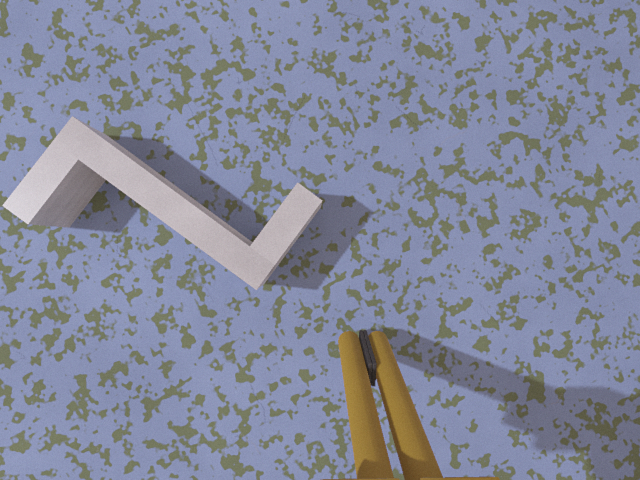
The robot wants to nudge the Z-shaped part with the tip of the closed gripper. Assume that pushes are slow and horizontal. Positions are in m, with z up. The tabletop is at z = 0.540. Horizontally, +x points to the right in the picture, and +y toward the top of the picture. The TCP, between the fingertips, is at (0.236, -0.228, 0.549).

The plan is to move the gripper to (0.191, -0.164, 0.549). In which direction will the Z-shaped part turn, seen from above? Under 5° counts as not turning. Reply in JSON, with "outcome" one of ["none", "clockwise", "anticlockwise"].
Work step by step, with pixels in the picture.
The push goes from (362, 339) to (274, 212).
In the picture, it goes mostly up.
The center of mass is at (175, 206).
The push's line passes right of the center of mass.
Pushing up, right of the center of mass, turns it counterclockwise.
Answer: {"outcome": "anticlockwise"}
